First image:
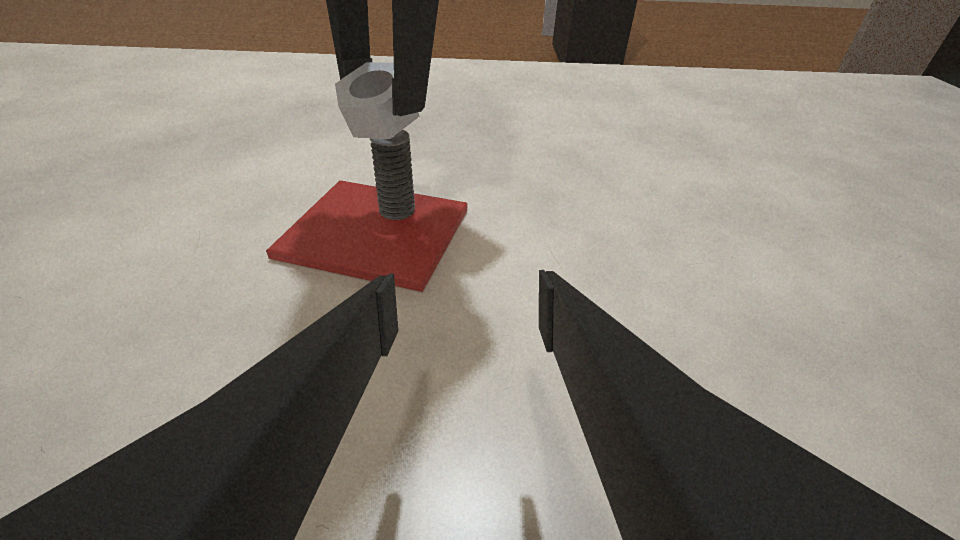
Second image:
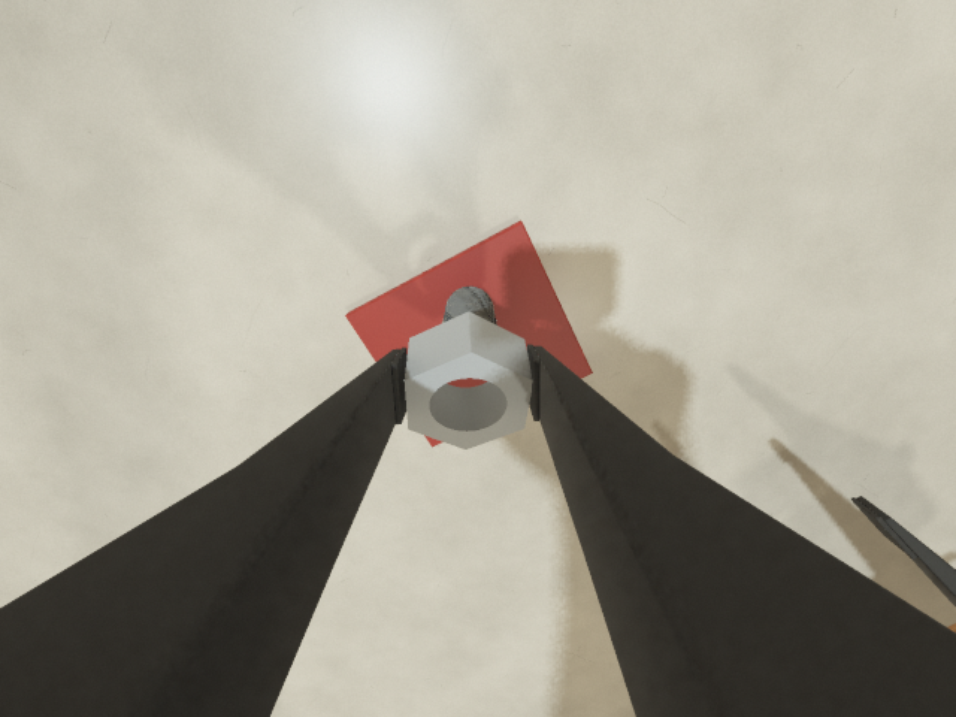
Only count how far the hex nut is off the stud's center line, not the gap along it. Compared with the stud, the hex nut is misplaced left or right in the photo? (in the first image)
Left

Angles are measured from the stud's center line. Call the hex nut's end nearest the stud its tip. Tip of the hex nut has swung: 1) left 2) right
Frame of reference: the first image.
2

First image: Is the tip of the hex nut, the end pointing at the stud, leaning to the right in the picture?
Yes

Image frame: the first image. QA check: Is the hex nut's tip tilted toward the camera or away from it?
The tip is tilted 13.3° away from the camera.
